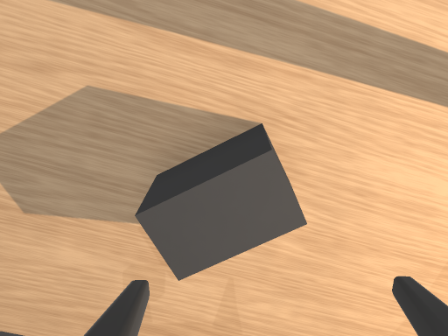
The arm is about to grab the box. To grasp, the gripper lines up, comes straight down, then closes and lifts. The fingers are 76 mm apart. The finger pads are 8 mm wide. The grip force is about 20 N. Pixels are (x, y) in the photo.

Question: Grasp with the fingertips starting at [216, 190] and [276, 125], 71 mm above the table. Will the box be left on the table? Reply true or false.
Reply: true
